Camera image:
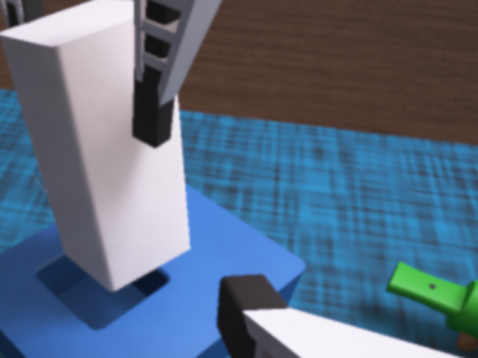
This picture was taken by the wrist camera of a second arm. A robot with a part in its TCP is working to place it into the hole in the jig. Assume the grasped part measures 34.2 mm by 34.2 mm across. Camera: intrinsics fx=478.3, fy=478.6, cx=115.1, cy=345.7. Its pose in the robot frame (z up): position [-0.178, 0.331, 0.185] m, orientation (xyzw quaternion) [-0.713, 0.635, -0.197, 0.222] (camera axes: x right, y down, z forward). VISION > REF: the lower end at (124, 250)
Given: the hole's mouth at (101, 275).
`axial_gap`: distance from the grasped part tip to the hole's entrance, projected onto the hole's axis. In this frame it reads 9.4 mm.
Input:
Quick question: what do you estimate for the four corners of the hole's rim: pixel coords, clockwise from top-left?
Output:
(32, 272), (106, 227), (171, 278), (95, 331)
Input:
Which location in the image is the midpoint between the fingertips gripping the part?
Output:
(88, 104)
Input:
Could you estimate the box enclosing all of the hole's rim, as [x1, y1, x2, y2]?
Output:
[32, 227, 171, 331]
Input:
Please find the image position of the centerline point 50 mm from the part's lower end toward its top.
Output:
(96, 106)
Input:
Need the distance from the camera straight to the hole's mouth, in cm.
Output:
18.1 cm
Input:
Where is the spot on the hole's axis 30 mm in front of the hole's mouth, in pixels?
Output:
(99, 211)
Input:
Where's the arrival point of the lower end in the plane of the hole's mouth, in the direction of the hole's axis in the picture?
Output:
(124, 268)
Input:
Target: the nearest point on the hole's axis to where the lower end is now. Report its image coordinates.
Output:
(100, 257)
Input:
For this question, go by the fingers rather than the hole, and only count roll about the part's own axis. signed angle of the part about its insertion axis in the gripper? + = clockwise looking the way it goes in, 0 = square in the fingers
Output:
+12°
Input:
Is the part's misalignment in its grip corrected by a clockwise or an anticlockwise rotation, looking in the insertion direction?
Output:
Anticlockwise
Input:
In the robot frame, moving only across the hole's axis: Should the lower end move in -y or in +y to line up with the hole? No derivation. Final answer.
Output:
+y
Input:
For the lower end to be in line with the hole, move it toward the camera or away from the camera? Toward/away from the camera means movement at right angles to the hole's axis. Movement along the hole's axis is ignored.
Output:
Toward
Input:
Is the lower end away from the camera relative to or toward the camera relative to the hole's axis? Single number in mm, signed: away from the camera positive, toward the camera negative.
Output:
4
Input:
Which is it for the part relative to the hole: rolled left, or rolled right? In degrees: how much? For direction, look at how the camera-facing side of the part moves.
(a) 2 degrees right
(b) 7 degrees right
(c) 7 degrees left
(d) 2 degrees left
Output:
c
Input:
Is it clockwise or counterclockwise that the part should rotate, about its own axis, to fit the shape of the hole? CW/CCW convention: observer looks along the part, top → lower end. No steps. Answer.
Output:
Counterclockwise
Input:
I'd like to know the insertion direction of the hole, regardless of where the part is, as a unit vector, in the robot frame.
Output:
[0.00, 0.00, -1.00]
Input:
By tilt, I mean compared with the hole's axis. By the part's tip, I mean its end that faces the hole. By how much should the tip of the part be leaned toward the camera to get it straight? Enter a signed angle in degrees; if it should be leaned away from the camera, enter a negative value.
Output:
-11°
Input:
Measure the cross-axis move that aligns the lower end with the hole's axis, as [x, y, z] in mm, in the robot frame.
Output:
[-4.6, 8.2, 0.0]
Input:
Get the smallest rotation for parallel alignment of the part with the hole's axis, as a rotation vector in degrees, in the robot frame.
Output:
[11, -9, 0]
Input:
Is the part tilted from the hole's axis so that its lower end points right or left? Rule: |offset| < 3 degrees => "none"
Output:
Right
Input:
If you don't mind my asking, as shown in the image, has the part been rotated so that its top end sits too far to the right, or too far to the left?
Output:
Its top end sits 10° too far to the left.
